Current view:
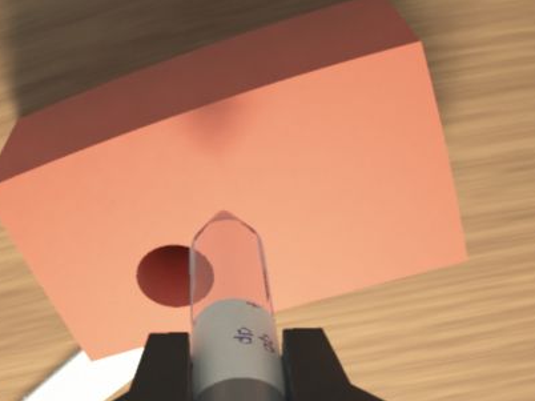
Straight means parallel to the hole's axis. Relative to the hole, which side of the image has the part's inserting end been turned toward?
Left
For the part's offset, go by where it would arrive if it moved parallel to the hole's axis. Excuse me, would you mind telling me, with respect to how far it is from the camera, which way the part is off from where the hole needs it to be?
Too near the camera
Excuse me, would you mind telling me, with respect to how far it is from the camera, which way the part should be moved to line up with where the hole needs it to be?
Farther from the camera
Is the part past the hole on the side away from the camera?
No
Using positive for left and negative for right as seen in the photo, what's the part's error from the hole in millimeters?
-8.4 mm
